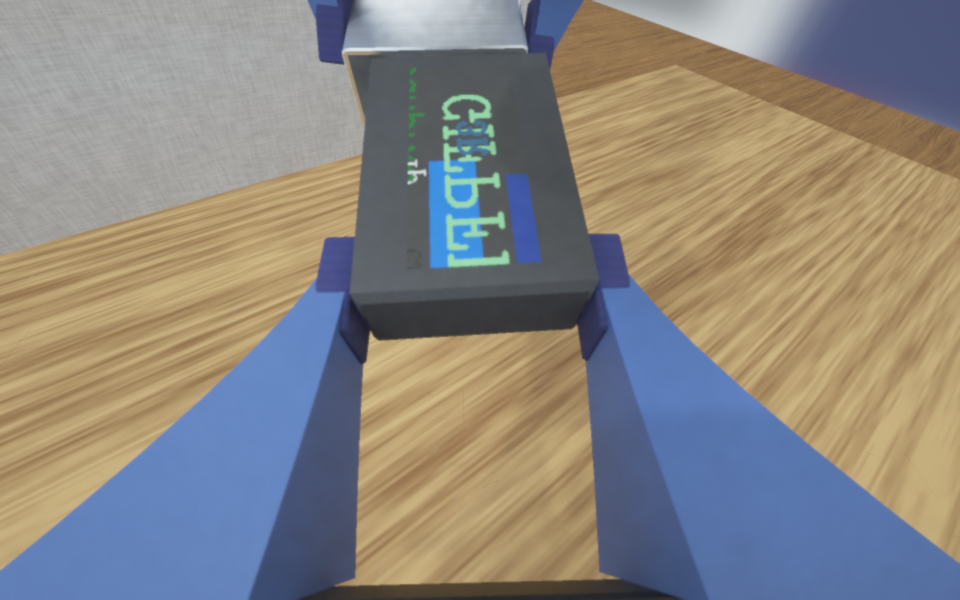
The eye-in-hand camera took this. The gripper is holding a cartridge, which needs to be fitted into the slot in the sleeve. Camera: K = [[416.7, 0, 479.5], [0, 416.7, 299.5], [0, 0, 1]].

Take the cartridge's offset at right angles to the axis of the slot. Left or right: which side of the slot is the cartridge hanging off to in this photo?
right
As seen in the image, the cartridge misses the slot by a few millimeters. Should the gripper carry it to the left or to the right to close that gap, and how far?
To the left, 5 mm
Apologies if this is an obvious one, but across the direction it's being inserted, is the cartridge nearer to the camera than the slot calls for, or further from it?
nearer
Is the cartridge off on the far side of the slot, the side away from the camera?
No
